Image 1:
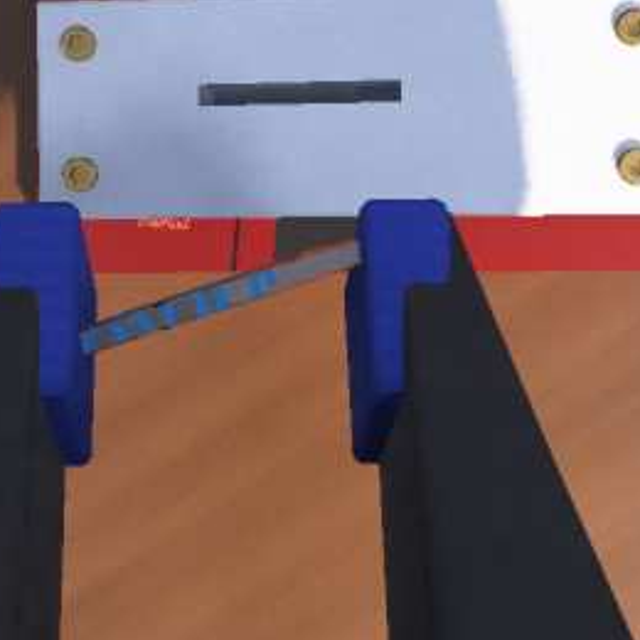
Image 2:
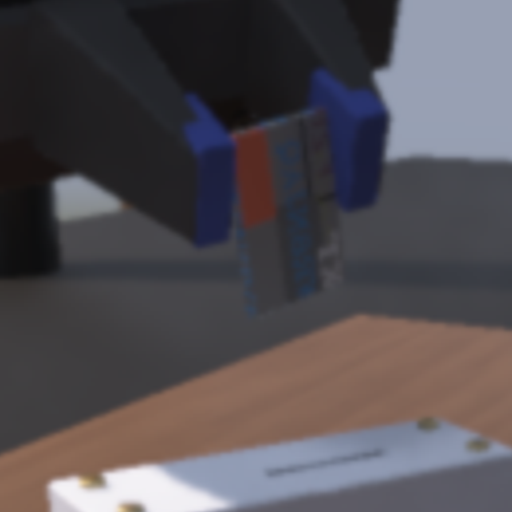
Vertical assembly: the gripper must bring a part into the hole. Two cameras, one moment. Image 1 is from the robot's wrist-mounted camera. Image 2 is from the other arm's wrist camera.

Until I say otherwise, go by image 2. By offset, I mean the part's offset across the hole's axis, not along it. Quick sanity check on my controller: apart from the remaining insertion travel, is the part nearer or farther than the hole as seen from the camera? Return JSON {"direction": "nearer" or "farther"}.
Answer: {"direction": "farther"}

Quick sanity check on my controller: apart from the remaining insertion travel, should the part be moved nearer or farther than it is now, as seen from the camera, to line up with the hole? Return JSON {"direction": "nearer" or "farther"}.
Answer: {"direction": "nearer"}

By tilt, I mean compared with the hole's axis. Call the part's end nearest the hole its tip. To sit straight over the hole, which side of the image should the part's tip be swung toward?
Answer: Left

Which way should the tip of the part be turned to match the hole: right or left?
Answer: Left

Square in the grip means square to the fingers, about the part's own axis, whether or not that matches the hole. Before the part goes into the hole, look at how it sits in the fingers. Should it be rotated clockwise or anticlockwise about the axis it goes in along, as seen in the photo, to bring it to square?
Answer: It should be rotated clockwise.

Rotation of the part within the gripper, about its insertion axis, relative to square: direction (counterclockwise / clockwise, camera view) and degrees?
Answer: counterclockwise, 18°

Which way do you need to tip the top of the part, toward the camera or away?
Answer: away

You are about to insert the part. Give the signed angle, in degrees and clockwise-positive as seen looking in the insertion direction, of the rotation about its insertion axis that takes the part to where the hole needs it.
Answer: +18°

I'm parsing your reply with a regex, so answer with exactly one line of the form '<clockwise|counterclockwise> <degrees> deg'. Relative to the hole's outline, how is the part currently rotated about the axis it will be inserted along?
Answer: counterclockwise 18 deg

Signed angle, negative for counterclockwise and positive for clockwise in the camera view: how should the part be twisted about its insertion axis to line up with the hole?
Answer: 18°

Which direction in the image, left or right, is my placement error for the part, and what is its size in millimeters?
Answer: Left, 5 mm

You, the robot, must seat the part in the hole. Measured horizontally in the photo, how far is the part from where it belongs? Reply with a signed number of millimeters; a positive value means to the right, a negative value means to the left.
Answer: -5 mm
